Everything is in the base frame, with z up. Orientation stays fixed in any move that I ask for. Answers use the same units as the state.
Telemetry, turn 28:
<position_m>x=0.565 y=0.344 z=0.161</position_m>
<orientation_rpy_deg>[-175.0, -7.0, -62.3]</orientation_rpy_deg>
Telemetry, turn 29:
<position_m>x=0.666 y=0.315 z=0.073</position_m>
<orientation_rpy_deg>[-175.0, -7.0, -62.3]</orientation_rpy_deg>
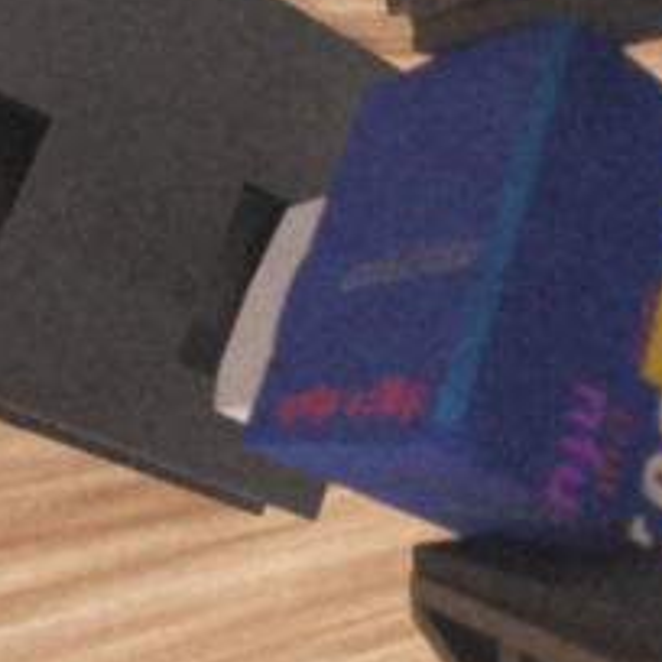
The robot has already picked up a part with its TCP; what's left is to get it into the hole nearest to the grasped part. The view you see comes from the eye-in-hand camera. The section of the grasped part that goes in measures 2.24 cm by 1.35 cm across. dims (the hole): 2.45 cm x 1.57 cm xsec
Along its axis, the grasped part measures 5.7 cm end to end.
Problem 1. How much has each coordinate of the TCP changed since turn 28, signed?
x=0.101 y=-0.029 z=-0.088

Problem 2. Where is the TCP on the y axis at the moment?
0.315

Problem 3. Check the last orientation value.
[-175.0, -7.0, -62.3]

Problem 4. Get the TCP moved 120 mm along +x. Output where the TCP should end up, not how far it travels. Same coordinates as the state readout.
x=0.786 y=0.315 z=0.073
